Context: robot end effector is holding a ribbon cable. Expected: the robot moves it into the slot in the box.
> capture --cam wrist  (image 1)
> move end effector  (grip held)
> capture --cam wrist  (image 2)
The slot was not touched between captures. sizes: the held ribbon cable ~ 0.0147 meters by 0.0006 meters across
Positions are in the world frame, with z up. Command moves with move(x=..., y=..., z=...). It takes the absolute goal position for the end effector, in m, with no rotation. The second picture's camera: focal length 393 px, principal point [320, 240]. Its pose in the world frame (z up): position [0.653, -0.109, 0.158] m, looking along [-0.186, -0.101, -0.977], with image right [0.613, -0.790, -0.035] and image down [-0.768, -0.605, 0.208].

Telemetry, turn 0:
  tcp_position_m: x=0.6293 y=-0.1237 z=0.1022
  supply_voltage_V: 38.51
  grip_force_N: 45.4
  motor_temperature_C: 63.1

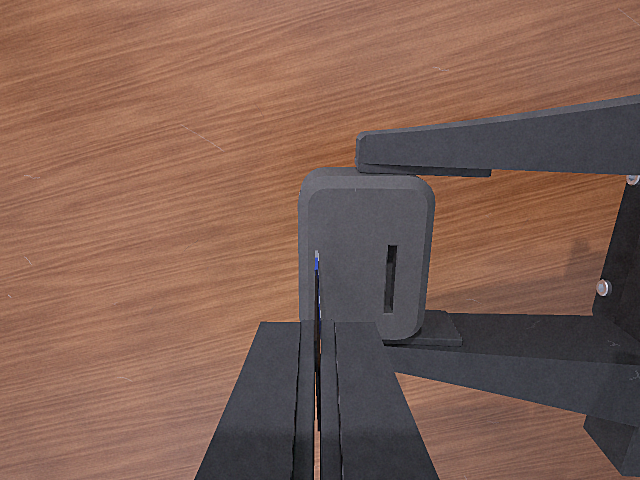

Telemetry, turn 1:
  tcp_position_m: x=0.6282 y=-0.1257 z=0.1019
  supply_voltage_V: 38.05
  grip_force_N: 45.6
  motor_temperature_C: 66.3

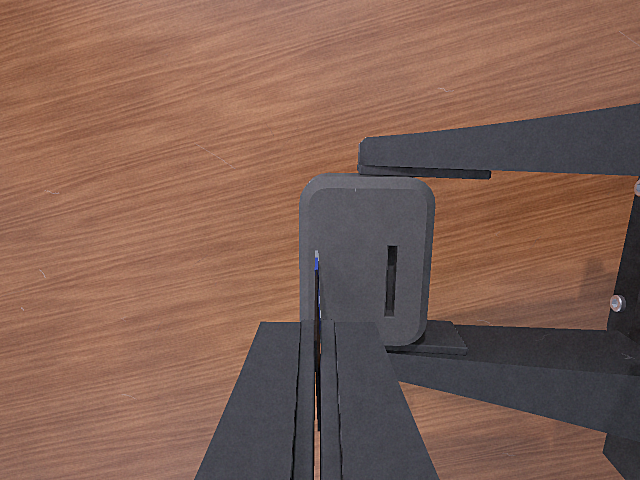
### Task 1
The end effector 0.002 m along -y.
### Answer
move(x=0.6282, y=-0.1277, z=0.1019)
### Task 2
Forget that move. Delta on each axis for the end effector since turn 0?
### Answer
x=-0.0011 y=-0.0020 z=-0.0003
